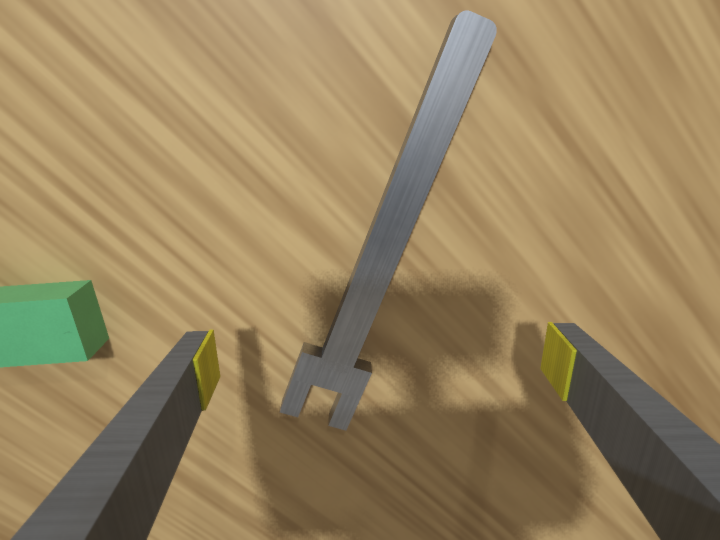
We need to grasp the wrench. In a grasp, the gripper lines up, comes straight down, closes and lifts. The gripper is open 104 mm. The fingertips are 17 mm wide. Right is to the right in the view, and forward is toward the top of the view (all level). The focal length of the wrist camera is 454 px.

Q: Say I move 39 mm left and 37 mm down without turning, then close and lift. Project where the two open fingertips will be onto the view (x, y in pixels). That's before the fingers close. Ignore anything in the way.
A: [140, 304] and [406, 298]

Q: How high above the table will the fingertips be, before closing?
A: 5 mm

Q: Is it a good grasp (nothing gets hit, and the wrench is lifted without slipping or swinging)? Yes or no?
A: Yes

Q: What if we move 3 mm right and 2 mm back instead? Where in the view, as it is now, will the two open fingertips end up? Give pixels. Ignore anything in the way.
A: [227, 357] and [551, 350]

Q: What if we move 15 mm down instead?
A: [228, 329] and [526, 322]

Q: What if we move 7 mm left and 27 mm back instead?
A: [206, 423] and [512, 414]

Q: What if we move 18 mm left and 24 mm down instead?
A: [185, 318] and [470, 312]
